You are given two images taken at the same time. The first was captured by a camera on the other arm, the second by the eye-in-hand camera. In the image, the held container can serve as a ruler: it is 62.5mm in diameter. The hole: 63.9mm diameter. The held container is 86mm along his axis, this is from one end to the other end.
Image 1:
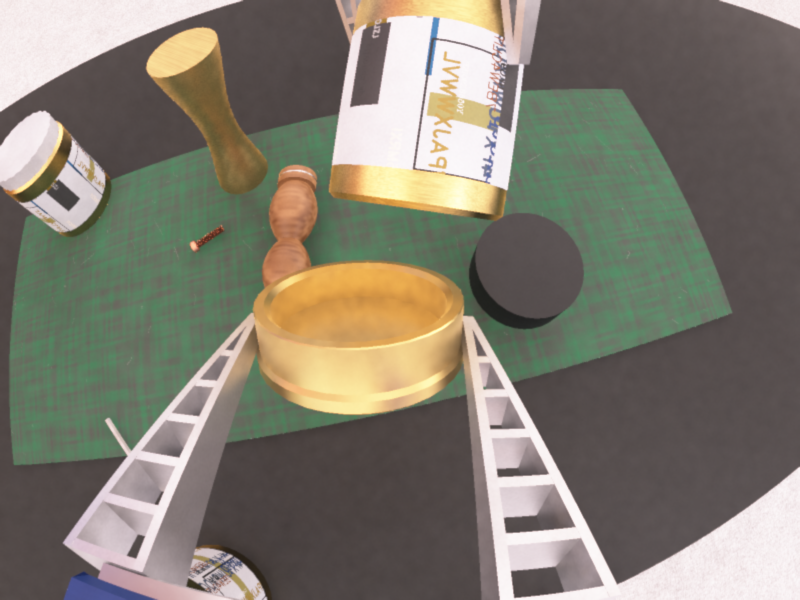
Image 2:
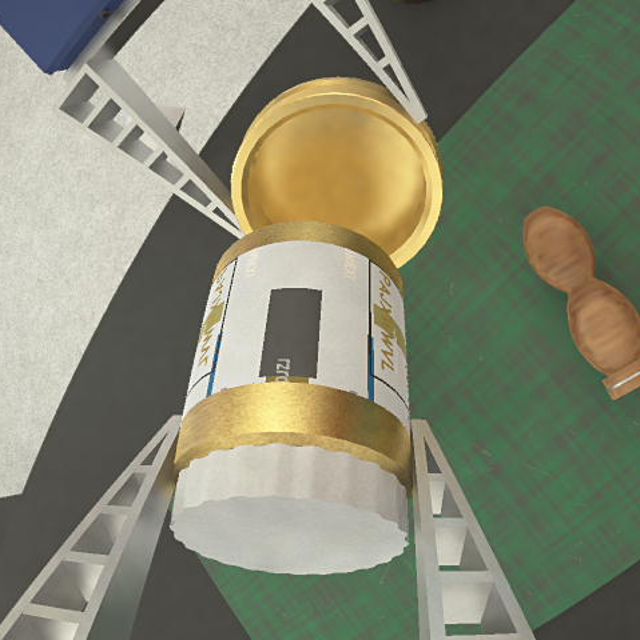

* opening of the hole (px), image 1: (357,294)
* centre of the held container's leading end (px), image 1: (415,207)
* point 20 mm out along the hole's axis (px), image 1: (355,240)
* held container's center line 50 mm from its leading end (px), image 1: (434,75)
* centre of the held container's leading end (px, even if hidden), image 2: (307,290)
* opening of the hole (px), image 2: (335,195)
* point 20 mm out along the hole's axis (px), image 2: (331,219)
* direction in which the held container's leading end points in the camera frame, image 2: [0.00, -0.85, 0.53]
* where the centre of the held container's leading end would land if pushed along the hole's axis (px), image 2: (315,249)
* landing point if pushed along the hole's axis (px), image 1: (414,282)
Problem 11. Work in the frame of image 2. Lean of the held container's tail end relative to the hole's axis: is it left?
no
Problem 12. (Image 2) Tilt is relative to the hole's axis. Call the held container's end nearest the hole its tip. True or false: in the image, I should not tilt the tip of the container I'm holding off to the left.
True
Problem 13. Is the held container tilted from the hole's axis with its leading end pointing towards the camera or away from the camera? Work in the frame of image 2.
towards
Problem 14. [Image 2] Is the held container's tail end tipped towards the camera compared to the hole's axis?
no
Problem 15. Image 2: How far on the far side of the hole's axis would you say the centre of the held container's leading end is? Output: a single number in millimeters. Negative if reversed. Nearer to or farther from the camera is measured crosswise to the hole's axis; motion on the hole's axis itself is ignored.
23
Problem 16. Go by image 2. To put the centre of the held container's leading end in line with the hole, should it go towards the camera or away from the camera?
towards
